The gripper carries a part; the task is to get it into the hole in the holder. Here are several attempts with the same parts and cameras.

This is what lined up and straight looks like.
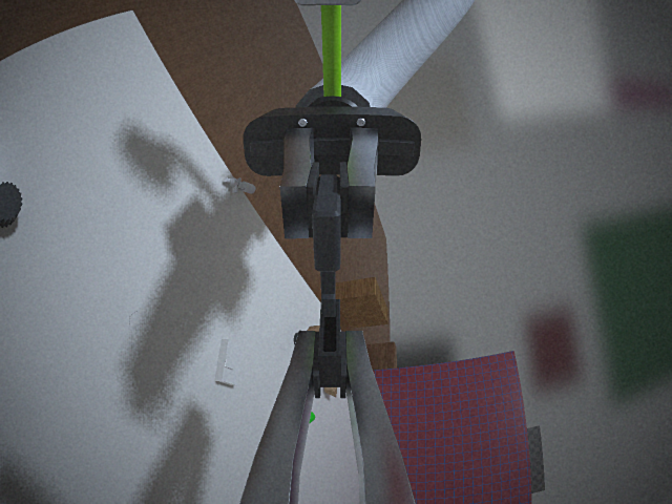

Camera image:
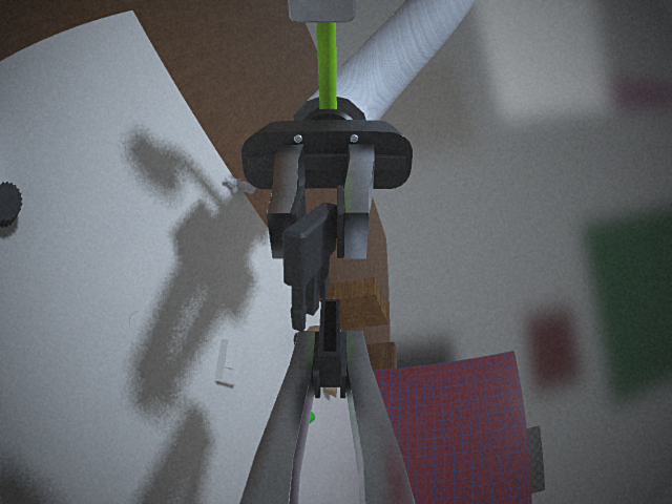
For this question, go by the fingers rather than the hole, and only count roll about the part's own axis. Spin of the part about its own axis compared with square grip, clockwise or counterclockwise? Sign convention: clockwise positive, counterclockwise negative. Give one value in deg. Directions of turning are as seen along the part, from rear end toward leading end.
+20.3

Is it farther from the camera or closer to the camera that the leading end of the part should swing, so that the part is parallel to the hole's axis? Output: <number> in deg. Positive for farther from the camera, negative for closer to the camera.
+5.0

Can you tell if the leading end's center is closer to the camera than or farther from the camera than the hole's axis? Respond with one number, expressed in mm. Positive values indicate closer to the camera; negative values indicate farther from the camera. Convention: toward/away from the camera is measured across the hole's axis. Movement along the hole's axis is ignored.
-2

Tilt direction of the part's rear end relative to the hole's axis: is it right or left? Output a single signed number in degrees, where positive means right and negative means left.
+4.3

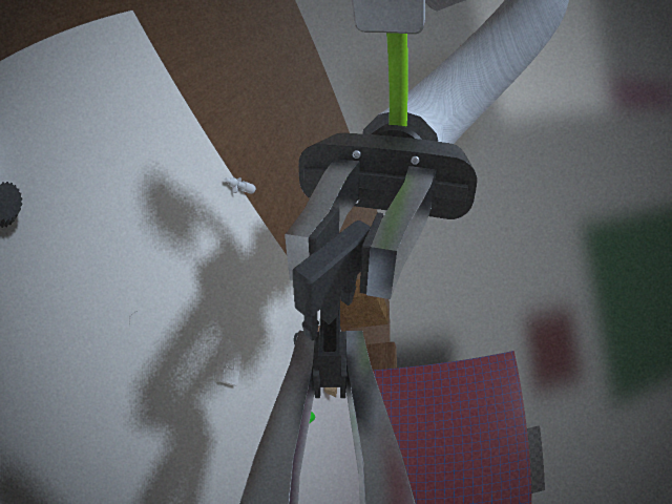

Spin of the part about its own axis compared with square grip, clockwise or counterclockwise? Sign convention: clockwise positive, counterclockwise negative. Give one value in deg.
+23.1

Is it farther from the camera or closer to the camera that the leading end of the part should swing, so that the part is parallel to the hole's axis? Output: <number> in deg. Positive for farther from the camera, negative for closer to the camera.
-12.6

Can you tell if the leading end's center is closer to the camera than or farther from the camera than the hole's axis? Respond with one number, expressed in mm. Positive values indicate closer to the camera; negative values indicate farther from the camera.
0

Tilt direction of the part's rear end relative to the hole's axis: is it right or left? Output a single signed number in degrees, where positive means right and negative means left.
+3.7

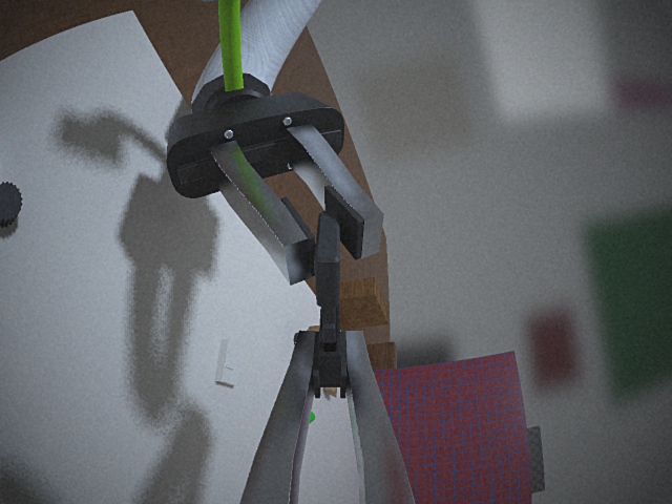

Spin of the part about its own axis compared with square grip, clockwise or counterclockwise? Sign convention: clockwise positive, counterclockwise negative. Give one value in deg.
+27.0

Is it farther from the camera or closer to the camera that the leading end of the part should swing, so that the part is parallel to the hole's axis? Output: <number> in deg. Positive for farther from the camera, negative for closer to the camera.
-0.3

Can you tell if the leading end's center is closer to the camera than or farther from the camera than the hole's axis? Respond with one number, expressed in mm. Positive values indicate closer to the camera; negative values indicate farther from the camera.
0

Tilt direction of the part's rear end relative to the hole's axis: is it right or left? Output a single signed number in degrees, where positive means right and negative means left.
-0.1

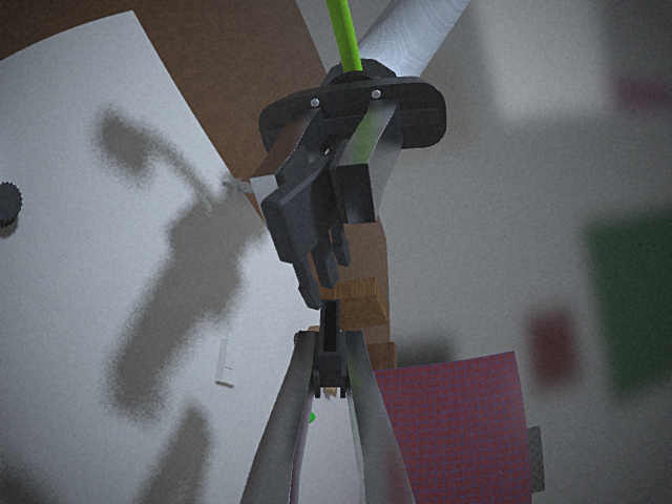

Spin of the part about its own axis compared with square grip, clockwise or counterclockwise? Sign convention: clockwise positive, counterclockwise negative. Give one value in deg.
+18.5

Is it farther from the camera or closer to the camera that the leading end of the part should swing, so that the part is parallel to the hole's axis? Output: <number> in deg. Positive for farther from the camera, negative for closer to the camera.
-3.2

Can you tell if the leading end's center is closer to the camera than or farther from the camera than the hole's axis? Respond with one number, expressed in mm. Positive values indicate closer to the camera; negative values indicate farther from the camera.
+4

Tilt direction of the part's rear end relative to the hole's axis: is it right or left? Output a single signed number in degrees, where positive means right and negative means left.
-10.3

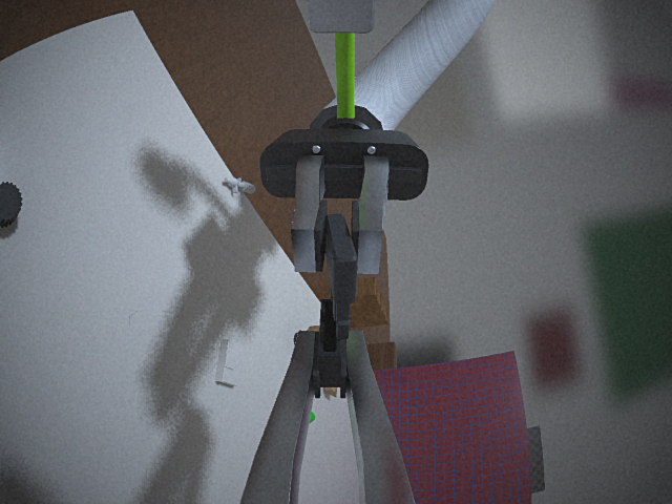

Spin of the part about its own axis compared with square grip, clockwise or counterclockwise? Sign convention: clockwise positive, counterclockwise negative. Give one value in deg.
-9.9

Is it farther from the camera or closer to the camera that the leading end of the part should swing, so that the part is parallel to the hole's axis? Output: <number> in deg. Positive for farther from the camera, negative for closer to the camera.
+0.4

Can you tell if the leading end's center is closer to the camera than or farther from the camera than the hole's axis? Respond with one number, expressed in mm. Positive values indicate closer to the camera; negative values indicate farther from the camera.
-4

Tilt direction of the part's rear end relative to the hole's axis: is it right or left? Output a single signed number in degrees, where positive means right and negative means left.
-0.1

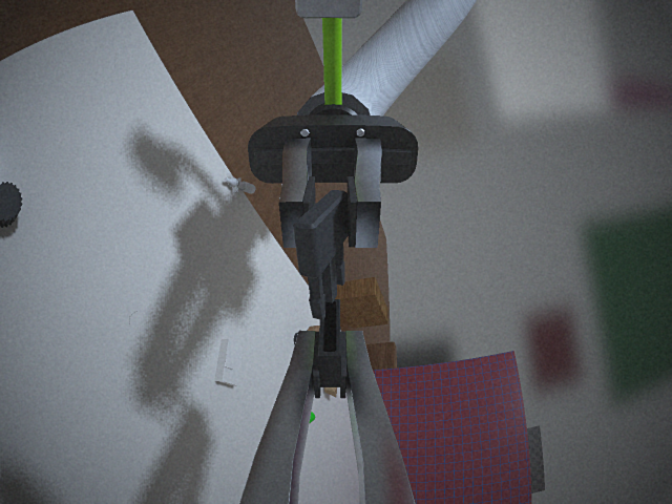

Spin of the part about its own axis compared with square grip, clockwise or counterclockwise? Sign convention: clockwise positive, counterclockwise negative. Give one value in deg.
+20.7

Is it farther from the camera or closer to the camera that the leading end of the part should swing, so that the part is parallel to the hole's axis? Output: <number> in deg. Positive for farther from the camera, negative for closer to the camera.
+2.1

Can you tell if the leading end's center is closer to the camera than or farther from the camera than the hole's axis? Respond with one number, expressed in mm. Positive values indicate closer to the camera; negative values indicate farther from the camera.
-5

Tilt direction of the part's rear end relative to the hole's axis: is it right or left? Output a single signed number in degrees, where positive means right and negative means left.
-2.4

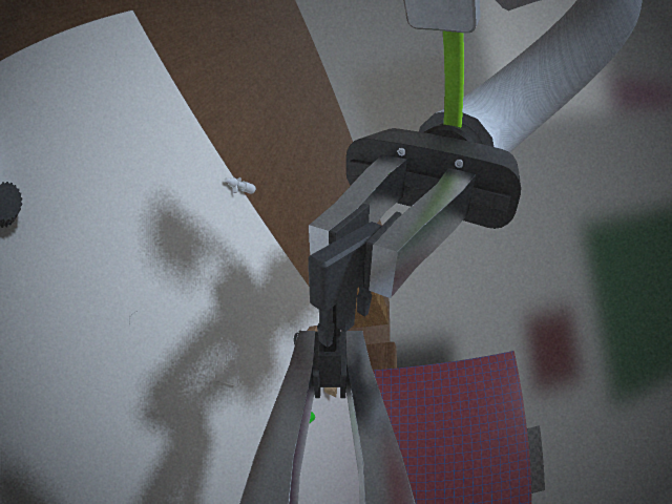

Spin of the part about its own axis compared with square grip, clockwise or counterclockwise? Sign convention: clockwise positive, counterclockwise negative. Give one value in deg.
+11.5

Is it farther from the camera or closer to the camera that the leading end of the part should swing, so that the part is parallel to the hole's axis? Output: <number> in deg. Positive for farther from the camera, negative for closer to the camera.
-0.3

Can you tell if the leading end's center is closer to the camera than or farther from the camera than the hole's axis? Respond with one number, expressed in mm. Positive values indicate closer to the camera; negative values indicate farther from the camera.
+3

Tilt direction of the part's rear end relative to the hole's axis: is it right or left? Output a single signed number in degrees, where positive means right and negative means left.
+1.3
